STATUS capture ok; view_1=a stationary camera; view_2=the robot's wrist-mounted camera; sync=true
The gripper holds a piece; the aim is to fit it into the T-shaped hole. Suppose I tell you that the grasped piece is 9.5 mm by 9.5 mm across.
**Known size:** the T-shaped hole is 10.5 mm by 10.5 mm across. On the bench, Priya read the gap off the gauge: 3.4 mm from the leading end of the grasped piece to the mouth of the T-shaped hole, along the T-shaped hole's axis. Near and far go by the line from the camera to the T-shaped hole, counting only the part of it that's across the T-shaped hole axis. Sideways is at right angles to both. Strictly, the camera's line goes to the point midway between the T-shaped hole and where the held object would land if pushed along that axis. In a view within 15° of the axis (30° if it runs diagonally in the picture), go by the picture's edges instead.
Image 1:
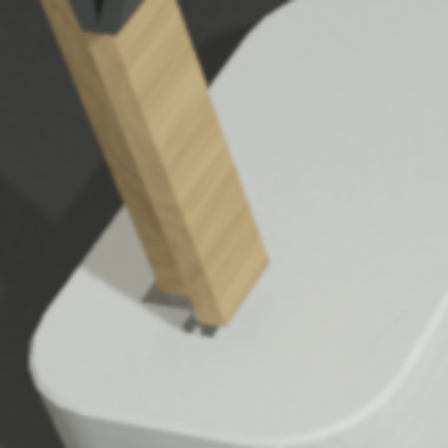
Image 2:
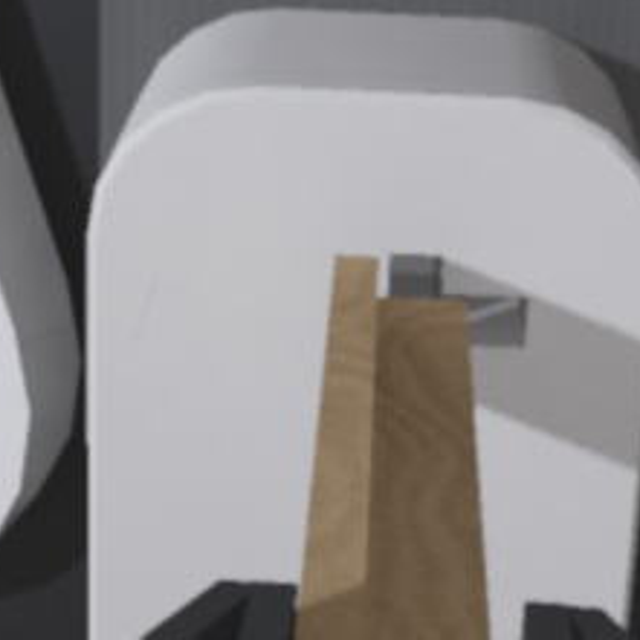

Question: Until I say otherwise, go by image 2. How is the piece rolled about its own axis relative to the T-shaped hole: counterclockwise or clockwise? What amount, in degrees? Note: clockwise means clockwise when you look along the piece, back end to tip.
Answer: clockwise, 1°

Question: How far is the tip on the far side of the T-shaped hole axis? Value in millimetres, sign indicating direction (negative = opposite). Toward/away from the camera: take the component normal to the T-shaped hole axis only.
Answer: -2

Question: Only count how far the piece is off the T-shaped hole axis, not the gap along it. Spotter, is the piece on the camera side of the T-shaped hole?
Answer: Yes
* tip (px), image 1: (210, 292)
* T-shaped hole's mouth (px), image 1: (192, 295)
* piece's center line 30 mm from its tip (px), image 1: (118, 58)
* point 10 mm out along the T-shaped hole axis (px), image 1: (163, 223)
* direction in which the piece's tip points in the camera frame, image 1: [0.16, 0.68, 0.71]
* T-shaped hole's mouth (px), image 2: (456, 320)
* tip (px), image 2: (398, 313)
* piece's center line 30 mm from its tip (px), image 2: (394, 591)
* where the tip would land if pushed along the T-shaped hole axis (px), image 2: (398, 291)
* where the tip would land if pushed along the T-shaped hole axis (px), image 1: (219, 315)

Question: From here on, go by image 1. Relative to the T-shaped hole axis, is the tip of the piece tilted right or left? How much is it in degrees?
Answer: 0°
